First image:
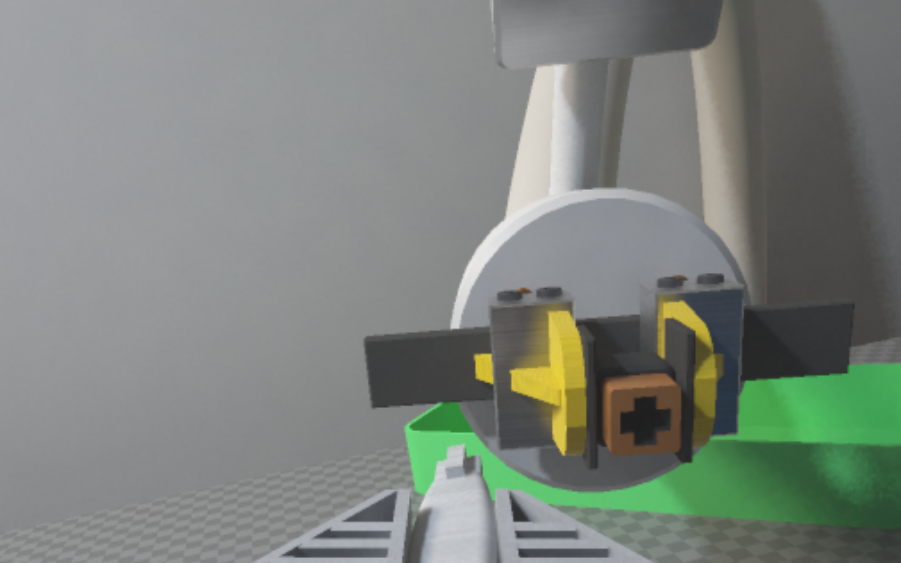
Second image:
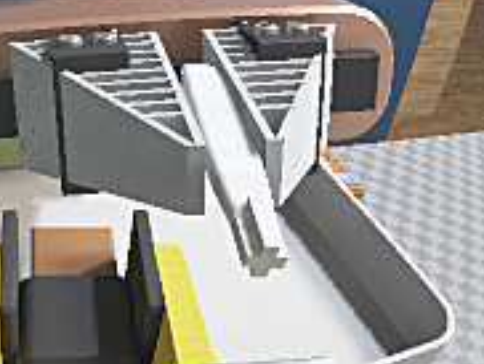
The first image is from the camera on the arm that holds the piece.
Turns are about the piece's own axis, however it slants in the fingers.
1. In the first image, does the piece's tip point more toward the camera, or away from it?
Away
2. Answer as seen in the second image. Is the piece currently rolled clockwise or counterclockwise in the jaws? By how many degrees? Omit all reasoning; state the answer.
Clockwise, 10°
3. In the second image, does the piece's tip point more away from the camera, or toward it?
Toward
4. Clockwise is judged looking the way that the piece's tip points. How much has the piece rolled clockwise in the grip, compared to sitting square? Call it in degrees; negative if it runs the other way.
-10
